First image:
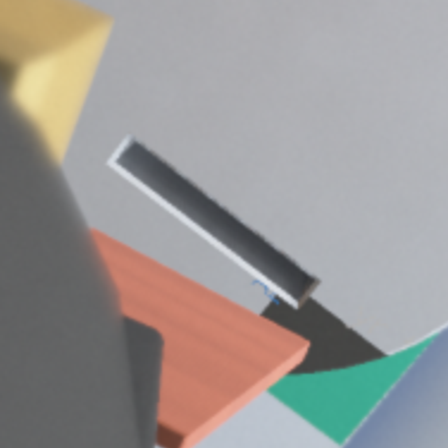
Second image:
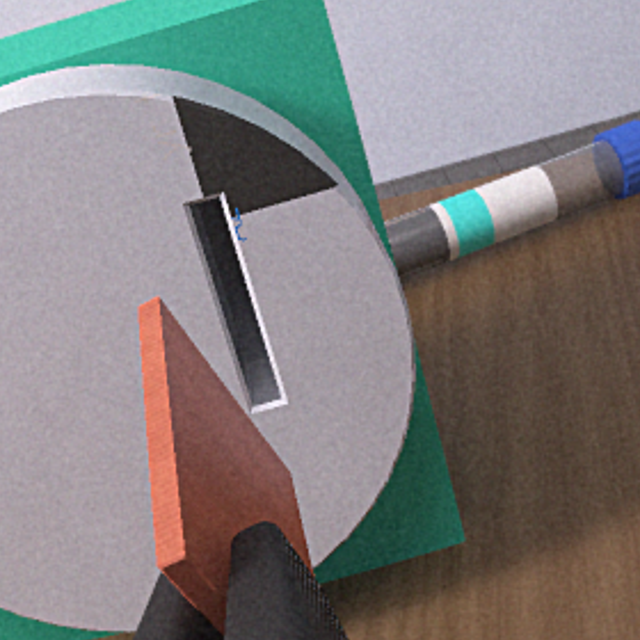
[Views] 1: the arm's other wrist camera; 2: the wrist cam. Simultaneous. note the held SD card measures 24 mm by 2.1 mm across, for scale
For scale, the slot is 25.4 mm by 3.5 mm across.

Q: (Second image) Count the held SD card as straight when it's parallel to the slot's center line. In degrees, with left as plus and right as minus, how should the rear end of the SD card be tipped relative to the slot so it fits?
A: +2.6°
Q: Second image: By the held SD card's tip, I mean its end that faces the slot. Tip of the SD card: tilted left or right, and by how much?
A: Left by 2.6°
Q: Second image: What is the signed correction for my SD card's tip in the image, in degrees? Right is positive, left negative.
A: 2.6°
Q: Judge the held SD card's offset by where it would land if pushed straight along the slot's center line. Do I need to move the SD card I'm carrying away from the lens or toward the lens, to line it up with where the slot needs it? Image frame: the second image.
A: I need to move it away from the lens.
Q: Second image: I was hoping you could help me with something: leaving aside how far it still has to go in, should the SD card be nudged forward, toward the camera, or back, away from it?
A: back
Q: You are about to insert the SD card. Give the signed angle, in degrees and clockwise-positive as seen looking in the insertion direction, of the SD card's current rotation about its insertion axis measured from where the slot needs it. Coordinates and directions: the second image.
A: -14.4°
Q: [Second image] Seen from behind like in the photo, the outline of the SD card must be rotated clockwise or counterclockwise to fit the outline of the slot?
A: clockwise
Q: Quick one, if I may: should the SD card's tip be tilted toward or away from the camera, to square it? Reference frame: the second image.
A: Away
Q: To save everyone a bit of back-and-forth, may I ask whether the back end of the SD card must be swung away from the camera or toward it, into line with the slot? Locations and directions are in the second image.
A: Toward
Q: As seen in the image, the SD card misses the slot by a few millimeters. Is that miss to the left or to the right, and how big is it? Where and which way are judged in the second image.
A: To the left, 2.7 mm
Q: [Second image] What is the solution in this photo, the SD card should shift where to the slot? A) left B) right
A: B
